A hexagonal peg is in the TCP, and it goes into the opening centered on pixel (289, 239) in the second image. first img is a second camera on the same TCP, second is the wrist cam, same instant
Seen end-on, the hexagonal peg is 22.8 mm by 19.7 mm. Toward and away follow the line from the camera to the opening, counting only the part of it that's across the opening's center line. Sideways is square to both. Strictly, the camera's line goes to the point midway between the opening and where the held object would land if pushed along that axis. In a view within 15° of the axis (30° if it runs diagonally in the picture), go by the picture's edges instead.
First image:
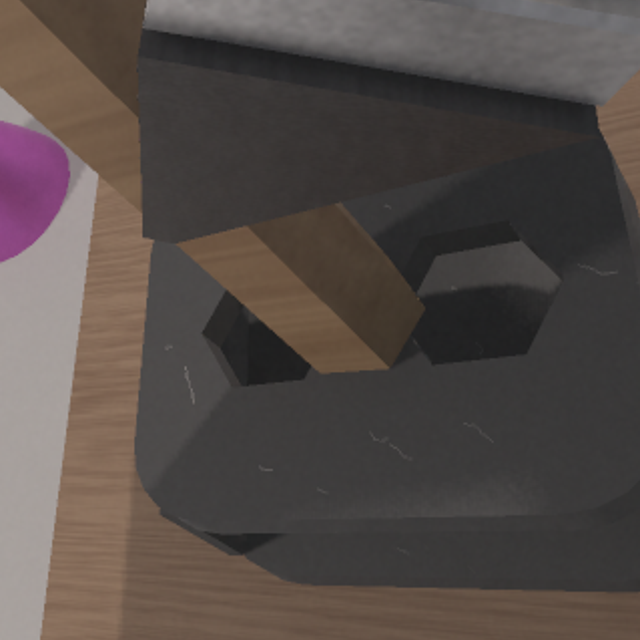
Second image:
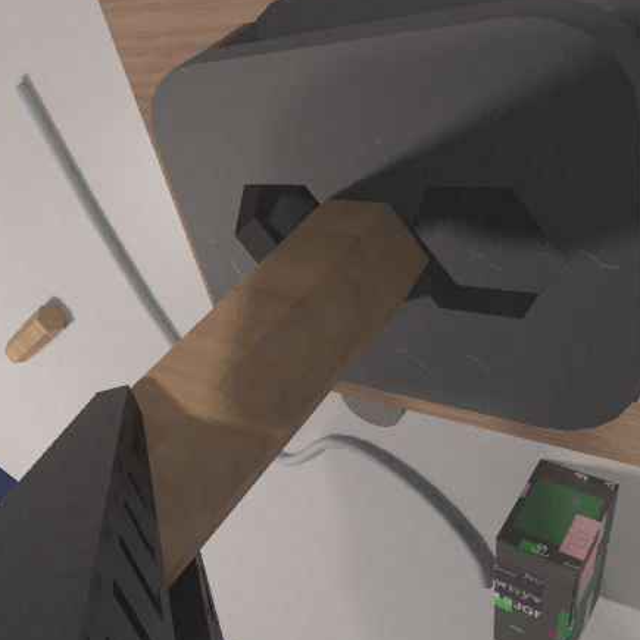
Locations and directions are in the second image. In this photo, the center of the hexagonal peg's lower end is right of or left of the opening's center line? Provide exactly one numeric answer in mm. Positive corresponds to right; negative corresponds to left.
11.3
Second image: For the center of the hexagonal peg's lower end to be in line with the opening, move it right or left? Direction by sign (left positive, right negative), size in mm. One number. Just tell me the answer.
11.3
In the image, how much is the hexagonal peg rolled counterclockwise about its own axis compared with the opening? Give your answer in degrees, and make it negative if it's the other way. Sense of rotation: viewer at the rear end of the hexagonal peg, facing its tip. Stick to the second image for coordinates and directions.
-3
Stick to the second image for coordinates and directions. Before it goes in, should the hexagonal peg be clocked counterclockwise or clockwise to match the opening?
counterclockwise
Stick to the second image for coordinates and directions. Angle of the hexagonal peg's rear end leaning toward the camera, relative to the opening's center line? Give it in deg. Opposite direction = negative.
0
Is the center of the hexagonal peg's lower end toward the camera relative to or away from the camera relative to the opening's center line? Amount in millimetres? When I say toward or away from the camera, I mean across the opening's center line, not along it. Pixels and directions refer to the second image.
Toward, 11.0 mm
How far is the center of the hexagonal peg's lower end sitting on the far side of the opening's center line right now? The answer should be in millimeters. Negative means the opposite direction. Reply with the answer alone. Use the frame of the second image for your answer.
-11.0
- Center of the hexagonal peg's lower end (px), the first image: (355, 315)
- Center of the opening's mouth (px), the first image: (267, 322)
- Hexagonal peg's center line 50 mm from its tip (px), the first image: (204, 162)
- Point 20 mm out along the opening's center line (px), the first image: (211, 272)
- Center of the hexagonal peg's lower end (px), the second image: (365, 251)
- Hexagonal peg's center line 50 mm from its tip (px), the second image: (186, 446)
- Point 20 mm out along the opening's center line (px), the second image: (225, 300)
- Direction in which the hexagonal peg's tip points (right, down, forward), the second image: [0.64, -0.61, 0.47]
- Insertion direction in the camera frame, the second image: [0.64, -0.61, 0.47]
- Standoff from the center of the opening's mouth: 0.1 mm
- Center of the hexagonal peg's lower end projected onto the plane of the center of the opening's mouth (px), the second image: (365, 251)
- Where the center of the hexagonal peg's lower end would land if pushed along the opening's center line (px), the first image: (355, 315)
